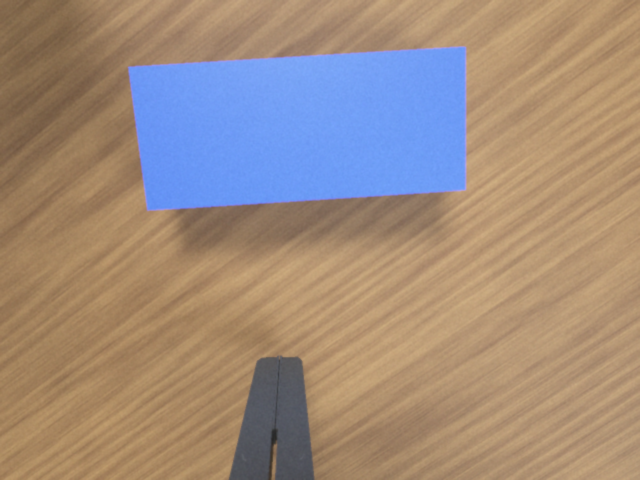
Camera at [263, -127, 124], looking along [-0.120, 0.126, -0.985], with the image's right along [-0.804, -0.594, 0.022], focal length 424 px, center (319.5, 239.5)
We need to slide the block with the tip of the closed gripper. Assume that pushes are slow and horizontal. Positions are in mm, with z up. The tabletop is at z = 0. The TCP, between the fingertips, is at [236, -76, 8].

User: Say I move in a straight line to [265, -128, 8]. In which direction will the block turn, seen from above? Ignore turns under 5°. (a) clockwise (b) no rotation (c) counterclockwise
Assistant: b

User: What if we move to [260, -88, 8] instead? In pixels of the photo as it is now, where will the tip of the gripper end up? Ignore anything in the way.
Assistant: [235, 287]

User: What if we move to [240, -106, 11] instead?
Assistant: [329, 278]
